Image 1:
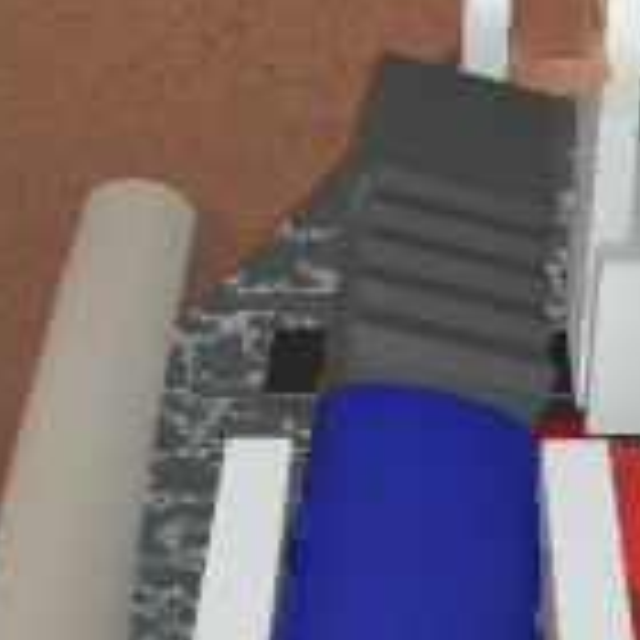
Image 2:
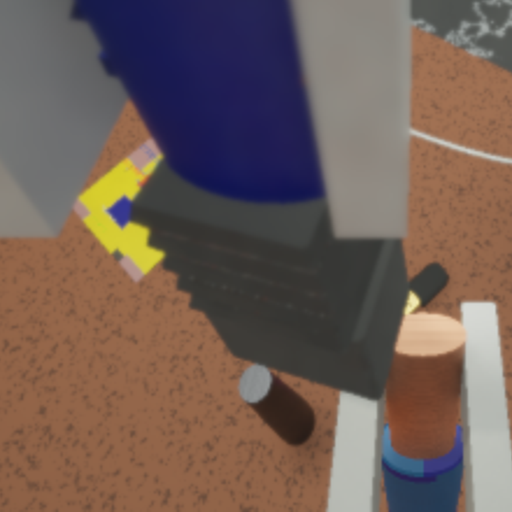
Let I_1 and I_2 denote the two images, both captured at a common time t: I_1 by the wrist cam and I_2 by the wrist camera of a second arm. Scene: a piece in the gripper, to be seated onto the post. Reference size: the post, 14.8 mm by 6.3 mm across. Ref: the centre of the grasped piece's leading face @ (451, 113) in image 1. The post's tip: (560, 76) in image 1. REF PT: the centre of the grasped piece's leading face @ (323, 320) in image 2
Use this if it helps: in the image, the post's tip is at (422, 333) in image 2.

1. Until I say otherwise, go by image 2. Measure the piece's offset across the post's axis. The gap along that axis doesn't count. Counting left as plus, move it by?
-15.6 mm
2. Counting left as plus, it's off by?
15.6 mm
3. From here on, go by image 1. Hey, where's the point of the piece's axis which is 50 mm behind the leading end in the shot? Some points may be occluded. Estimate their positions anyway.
(425, 473)
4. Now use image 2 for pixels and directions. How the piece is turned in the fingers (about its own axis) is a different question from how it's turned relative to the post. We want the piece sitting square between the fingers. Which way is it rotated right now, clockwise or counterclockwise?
Right now it's rotated clockwise, by 15°.
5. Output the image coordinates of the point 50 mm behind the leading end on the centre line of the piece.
(246, 121)
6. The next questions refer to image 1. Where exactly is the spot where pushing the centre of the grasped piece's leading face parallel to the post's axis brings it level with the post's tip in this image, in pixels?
(451, 78)
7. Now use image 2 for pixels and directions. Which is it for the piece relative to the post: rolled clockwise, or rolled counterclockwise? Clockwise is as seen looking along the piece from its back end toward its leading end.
clockwise
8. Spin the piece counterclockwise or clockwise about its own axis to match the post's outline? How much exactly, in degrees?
counterclockwise, 15 deg
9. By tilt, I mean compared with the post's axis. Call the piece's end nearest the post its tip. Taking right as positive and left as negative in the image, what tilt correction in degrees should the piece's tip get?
-3°
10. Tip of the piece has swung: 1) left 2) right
2
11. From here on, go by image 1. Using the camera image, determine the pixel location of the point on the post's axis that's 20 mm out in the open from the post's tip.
(574, 184)
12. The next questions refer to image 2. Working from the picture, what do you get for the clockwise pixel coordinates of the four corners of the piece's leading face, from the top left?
(276, 252), (412, 288), (380, 404), (228, 355)
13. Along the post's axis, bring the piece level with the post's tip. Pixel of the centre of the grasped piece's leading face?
(327, 338)
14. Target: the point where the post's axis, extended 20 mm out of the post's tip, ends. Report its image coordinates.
(422, 277)
